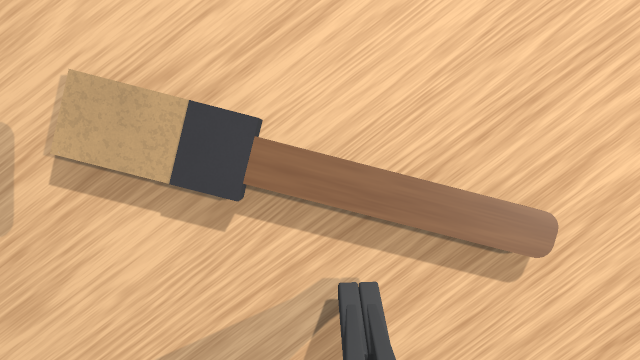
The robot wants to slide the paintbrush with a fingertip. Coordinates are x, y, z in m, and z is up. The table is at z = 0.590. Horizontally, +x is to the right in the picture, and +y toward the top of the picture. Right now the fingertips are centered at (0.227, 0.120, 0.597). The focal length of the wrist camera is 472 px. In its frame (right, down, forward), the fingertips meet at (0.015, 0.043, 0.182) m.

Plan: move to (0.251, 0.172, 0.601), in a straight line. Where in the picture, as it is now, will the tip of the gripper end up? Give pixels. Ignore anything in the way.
(424, 156)

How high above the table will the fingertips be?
0.011 m

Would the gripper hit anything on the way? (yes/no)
yes
